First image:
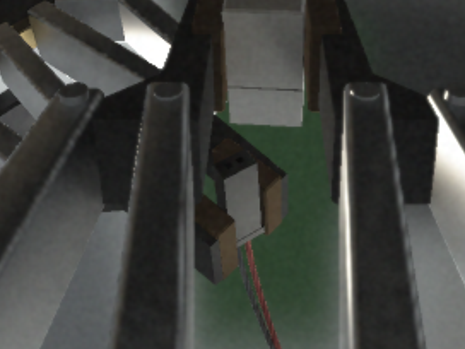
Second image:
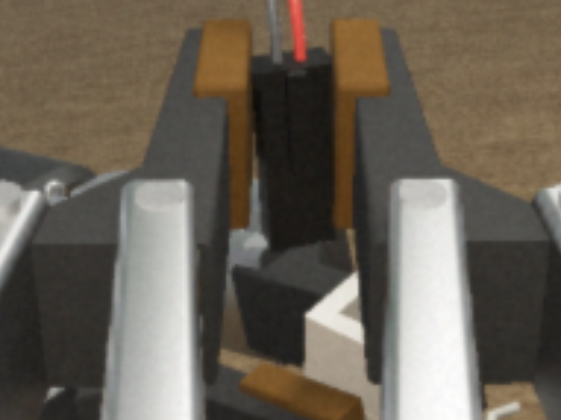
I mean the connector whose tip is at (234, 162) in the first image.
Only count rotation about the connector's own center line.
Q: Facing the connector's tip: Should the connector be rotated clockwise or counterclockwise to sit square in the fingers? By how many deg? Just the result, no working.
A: 15° counterclockwise
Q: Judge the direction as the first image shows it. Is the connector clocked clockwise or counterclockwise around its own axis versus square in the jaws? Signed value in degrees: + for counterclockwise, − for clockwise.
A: -15
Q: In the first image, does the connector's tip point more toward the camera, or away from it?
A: Toward
